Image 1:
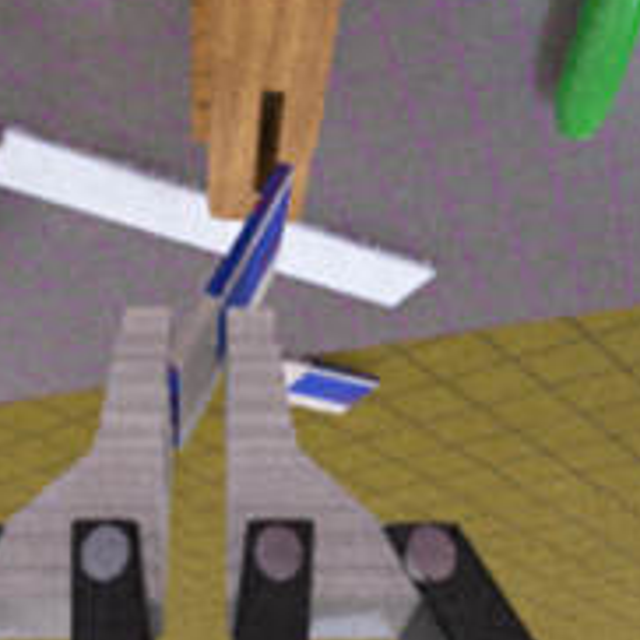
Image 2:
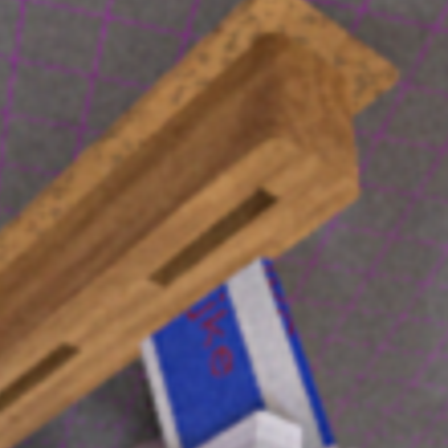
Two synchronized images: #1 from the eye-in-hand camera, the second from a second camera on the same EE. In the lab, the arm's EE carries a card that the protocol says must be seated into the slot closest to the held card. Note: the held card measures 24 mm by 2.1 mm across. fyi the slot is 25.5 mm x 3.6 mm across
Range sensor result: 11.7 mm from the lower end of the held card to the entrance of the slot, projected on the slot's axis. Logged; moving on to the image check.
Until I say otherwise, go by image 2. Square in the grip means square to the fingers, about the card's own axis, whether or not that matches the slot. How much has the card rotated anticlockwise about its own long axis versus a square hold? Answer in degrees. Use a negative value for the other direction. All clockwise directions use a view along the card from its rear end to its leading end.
-2
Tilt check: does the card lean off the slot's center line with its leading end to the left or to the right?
Left
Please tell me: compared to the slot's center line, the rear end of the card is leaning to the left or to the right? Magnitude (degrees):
19° right
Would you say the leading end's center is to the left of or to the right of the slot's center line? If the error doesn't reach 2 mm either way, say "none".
none
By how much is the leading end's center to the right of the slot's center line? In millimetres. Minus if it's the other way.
-1
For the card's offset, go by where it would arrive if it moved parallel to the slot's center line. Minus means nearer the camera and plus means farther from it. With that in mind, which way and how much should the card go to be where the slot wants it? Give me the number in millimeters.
+2 mm
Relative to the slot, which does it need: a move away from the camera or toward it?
away
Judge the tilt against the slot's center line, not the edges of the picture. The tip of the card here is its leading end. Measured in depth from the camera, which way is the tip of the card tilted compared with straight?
Toward the camera
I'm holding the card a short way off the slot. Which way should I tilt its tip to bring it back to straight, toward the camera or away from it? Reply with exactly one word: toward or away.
away
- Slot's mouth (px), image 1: (268, 145)
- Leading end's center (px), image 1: (280, 214)
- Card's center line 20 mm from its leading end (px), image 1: (219, 326)
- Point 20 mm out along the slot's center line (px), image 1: (269, 256)
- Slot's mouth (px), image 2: (210, 240)
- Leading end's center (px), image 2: (202, 301)
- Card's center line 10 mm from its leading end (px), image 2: (225, 377)
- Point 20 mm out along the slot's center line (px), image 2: (203, 370)
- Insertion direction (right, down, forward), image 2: [-0.04, -0.67, 0.74]
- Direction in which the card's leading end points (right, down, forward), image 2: [-0.33, -0.82, 0.47]
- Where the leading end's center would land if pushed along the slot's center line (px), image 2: (206, 229)
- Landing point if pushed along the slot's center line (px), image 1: (279, 152)
